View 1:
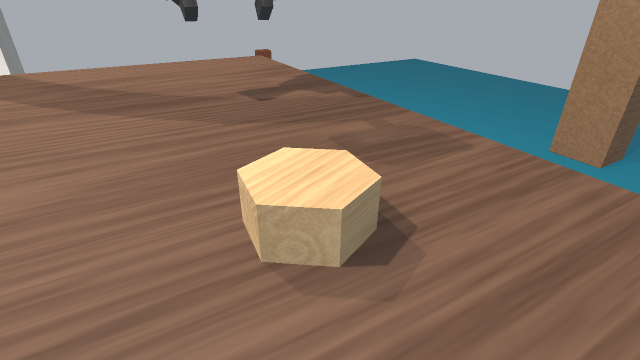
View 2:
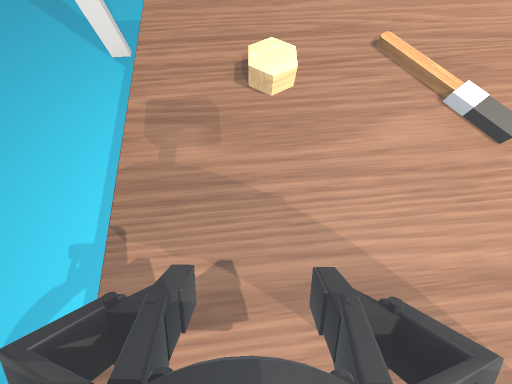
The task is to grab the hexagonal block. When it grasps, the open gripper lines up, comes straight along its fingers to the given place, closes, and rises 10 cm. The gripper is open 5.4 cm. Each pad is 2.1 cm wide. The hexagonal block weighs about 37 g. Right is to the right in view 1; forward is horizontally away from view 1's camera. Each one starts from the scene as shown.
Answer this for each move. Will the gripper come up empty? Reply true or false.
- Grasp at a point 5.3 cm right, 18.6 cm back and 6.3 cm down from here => true
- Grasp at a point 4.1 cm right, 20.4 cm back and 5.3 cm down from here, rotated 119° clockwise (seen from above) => true
